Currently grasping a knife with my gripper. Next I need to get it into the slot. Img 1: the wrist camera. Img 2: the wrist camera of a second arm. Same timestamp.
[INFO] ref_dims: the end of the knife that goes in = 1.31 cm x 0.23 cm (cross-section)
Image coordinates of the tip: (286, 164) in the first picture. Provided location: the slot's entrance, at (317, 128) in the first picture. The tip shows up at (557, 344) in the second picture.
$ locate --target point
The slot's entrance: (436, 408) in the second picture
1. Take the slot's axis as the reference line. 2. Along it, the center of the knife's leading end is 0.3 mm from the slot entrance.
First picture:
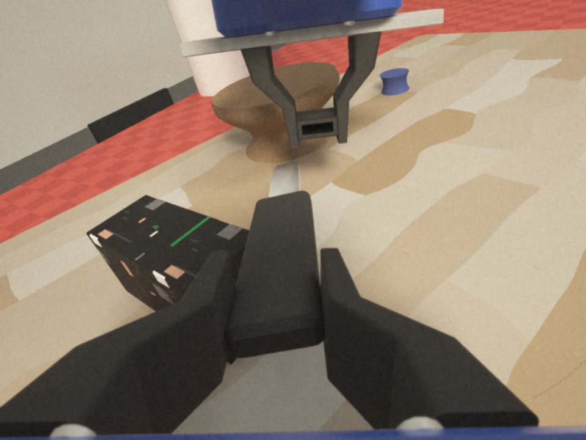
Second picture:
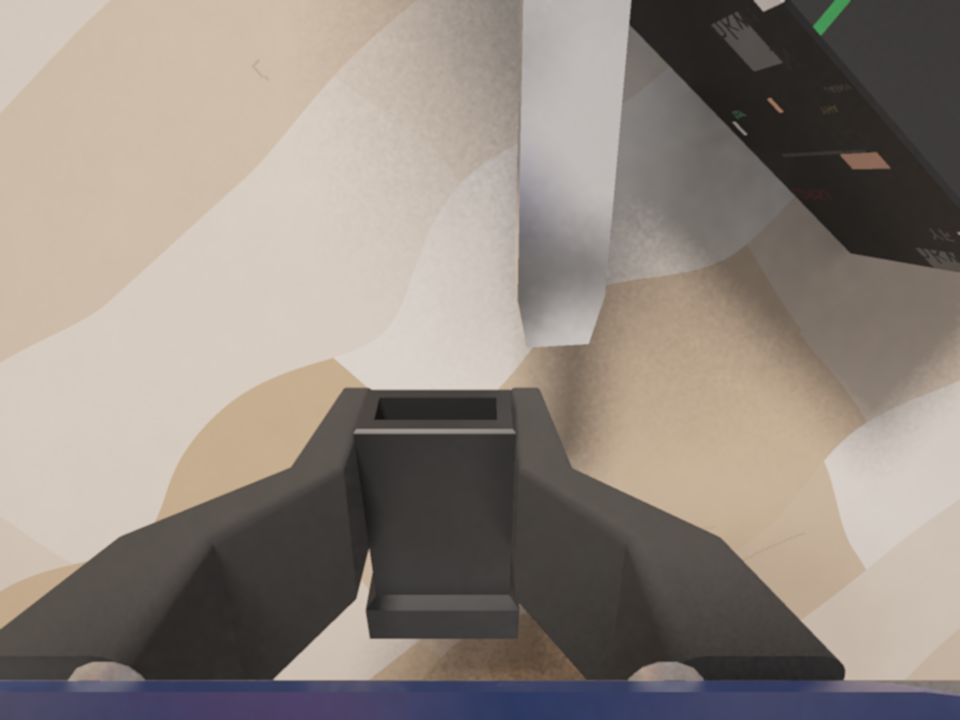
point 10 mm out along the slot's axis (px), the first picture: (318, 131)
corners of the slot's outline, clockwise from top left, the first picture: (301, 125), (332, 121), (333, 131), (302, 135)
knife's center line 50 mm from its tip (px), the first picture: (283, 202)
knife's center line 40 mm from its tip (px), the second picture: (572, 54)
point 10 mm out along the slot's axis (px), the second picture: (433, 342)
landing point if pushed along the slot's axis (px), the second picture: (556, 345)
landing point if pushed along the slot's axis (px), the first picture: (286, 164)

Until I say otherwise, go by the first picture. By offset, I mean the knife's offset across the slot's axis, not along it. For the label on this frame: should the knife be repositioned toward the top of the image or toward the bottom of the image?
Top

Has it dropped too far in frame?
Yes

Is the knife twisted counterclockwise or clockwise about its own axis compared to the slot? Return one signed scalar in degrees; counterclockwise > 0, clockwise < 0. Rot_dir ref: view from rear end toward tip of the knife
+6.6

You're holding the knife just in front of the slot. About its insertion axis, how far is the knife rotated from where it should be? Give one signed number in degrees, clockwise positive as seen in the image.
-6.6°

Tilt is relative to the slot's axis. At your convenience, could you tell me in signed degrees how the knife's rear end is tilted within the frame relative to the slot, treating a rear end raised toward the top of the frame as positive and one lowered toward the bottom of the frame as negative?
-5.0°

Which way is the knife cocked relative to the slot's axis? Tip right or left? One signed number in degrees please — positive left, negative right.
+1.1

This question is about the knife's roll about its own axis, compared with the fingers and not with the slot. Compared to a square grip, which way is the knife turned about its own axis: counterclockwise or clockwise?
counterclockwise

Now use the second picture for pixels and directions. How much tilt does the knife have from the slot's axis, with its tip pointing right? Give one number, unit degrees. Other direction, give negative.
+0.7
